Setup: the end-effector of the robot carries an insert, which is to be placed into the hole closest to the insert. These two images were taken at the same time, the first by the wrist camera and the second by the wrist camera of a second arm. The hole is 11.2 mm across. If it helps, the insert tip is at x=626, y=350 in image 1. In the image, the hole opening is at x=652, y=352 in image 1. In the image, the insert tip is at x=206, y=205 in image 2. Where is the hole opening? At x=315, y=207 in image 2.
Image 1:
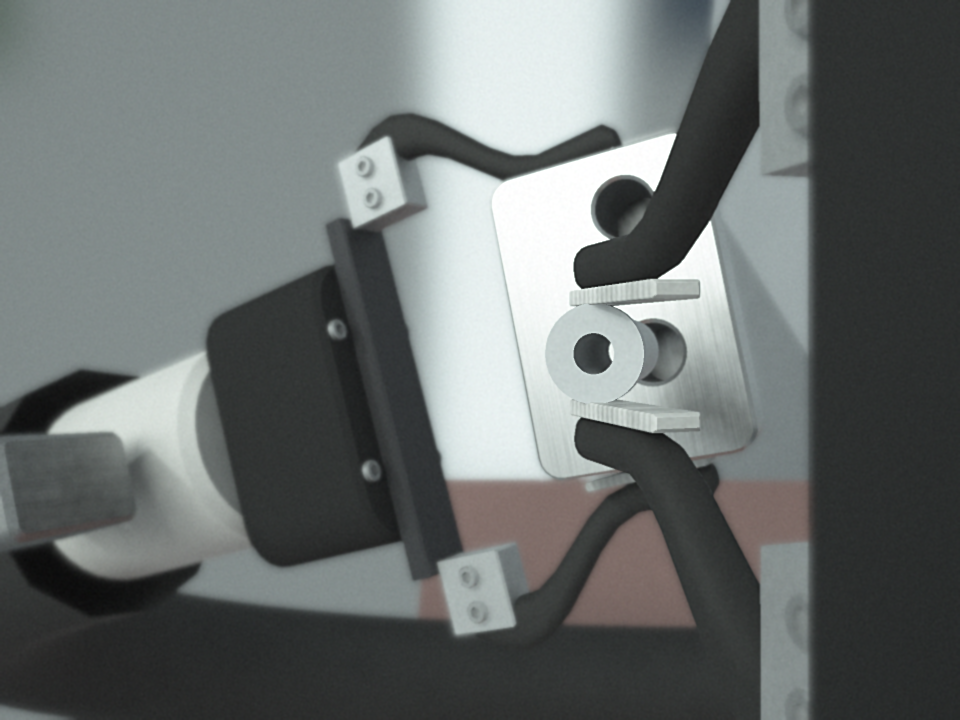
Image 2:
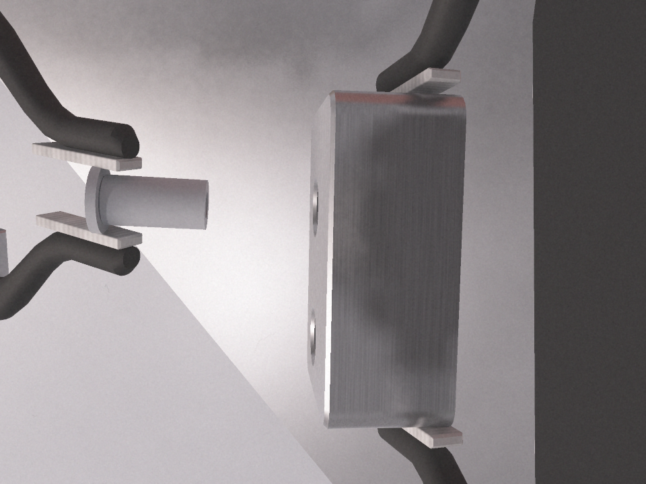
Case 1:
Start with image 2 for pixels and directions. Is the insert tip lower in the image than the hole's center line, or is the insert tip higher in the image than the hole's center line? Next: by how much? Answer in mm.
0.1 mm higher

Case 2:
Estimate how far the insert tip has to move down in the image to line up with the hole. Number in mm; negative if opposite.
+0.1

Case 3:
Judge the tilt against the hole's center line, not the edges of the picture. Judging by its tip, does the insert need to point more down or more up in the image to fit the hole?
up

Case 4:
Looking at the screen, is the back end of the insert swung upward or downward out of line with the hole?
upward
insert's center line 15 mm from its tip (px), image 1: x=605, y=352
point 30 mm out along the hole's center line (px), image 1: x=618, y=349
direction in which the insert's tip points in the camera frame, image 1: [0.36, -0.03, 0.93]
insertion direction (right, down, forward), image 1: [0.36, 0.01, 0.93]
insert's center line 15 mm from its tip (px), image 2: x=132, y=201
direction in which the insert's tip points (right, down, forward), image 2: [0.99, 0.05, 0.11]
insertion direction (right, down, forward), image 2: [0.99, 0.01, 0.10]
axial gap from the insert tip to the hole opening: 22.8 mm
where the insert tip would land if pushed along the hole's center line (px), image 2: x=315, y=207
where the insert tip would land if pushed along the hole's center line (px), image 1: x=651, y=353

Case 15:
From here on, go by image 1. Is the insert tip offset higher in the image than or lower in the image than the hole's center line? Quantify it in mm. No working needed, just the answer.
0.1 mm lower

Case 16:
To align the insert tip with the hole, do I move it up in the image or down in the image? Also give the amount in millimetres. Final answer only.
0.1 mm up
